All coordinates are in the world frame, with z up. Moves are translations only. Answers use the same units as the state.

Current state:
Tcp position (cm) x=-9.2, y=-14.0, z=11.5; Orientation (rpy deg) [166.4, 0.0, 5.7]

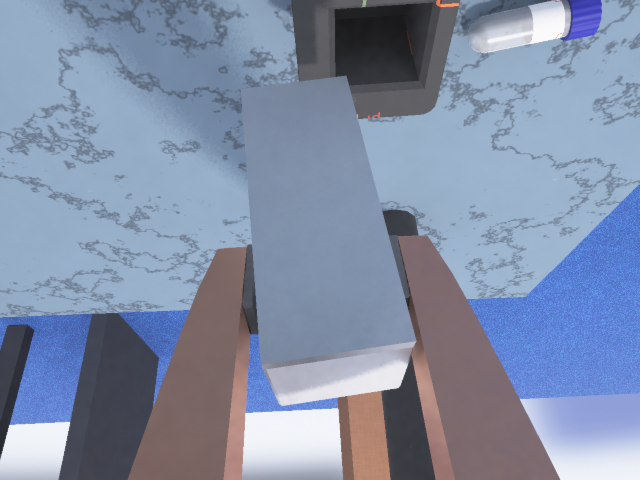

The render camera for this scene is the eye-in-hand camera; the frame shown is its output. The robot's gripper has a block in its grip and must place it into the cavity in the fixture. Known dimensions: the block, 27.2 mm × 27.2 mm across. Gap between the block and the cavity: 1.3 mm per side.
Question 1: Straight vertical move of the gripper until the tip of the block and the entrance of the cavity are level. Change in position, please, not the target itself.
x=0.0, y=0.0, z=-3.4
